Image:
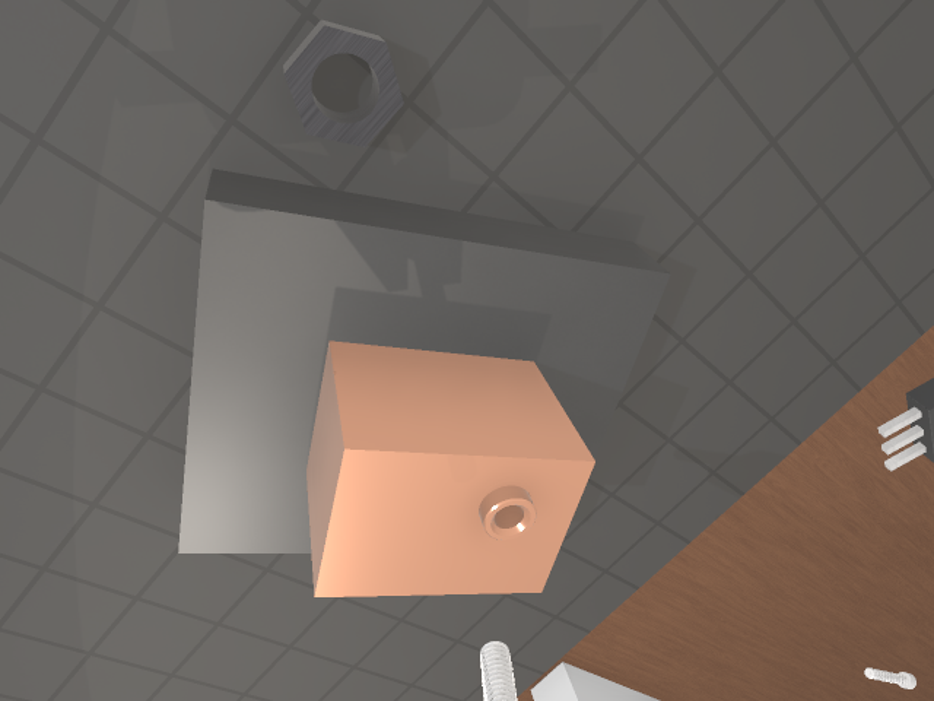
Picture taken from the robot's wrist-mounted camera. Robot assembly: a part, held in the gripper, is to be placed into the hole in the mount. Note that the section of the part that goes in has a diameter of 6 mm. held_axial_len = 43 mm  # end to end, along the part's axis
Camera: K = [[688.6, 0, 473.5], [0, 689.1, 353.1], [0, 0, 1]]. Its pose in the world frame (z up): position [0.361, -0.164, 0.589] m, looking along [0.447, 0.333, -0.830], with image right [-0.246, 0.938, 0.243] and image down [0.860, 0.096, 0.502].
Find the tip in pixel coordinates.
(494, 652)
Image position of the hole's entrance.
(510, 520)
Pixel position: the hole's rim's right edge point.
(525, 515)
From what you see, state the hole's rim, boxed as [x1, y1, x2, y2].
[495, 508, 525, 532]
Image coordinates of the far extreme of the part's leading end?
(498, 664)
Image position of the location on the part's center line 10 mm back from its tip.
(499, 691)
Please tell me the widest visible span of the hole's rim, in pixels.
31 px
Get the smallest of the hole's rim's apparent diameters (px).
22 px
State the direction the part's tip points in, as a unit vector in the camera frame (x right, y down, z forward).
[-0.06, -0.29, 0.95]
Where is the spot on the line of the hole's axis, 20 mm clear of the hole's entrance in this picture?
(537, 585)
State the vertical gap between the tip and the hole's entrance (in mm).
33.5 mm
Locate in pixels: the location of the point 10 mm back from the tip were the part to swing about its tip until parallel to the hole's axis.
(509, 699)
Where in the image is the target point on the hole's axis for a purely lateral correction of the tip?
(558, 638)
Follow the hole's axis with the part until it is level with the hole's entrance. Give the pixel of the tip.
(456, 530)
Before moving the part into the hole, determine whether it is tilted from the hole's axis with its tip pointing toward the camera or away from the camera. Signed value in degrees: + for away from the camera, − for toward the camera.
16
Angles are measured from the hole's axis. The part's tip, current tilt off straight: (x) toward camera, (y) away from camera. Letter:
y
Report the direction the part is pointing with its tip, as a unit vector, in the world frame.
[0.19, 0.23, -0.95]
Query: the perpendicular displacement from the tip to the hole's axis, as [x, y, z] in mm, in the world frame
[-3.3, 12.9, 0.0]
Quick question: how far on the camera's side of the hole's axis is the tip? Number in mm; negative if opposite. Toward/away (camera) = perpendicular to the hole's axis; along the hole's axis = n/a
3.5
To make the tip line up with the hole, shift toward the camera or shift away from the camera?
Away
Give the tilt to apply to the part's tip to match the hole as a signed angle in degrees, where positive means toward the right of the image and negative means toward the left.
-6°
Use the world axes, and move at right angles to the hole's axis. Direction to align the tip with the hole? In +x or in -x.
-x
